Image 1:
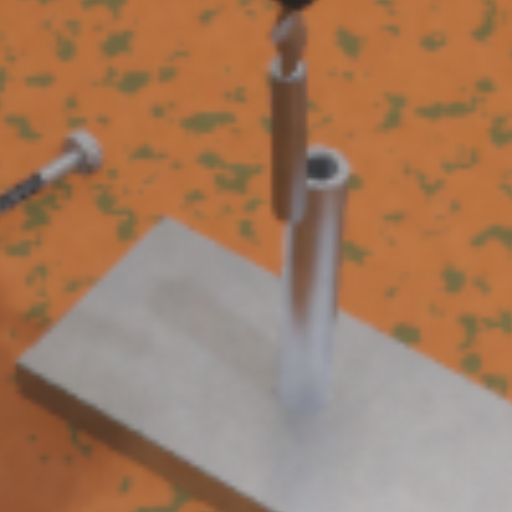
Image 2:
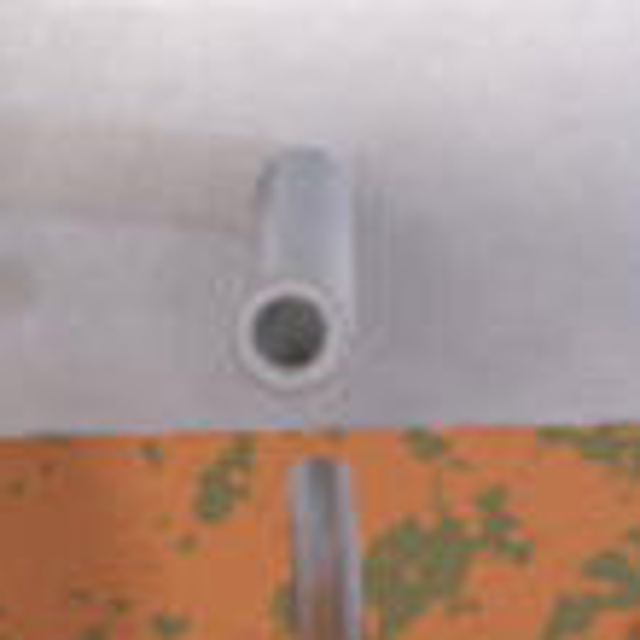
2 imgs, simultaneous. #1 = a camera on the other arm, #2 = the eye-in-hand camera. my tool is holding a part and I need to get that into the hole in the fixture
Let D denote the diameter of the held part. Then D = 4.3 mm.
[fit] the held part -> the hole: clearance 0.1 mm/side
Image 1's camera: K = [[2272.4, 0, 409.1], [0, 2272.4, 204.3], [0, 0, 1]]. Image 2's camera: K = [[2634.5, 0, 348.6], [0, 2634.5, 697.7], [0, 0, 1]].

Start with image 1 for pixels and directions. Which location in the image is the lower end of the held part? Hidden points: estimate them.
[289, 211]

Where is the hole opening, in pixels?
[319, 165]

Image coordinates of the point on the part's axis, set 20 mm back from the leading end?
[288, 113]

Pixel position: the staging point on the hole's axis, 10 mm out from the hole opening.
[324, 110]

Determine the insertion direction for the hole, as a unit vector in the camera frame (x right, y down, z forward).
[-0.08, 0.69, 0.72]

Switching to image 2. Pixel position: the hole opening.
[289, 336]

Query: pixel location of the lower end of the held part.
[320, 482]

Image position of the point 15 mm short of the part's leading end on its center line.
[326, 588]

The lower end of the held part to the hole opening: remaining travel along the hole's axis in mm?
0.7 mm

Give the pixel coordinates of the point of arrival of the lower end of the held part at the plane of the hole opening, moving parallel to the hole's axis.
[320, 479]

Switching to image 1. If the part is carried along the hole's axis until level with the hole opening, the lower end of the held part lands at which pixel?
[289, 215]

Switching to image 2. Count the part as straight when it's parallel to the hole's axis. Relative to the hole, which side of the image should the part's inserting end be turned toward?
Right

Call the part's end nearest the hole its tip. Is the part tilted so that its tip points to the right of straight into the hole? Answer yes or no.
no

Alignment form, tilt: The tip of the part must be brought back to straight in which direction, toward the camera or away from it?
The tip must be brought back 8° away from the camera.

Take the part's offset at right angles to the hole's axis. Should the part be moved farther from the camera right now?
No

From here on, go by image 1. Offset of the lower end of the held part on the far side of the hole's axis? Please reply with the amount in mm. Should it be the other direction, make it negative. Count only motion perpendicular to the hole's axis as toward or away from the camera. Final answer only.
-9.1
